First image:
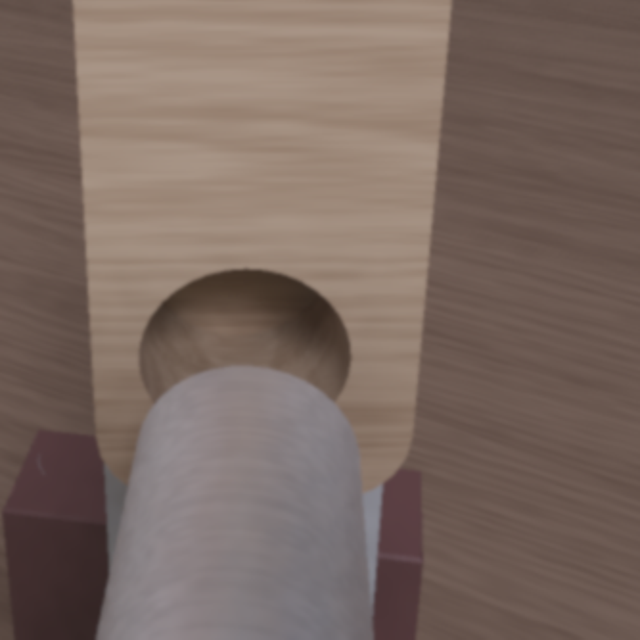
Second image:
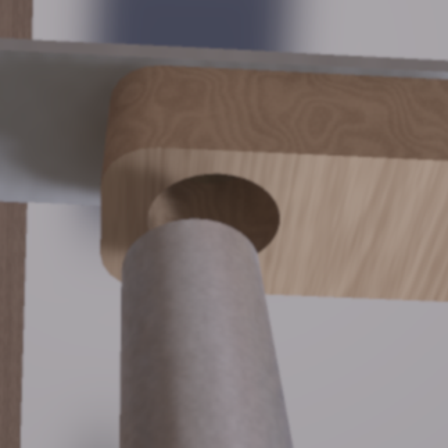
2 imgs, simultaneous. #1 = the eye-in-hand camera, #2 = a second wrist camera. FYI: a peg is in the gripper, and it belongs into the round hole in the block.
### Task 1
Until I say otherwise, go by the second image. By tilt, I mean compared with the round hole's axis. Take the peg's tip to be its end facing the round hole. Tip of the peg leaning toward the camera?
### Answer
No

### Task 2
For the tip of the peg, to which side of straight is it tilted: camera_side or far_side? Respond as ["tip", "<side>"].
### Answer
["tip", "far_side"]

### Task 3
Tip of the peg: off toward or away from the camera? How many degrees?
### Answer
Away, 5°

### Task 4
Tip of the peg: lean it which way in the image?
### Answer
Right

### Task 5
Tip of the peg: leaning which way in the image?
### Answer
Left

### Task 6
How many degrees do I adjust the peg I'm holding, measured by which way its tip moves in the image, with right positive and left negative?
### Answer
3°

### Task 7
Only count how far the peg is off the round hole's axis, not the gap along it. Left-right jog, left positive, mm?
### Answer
-4.8 mm

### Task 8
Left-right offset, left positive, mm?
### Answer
4.8 mm
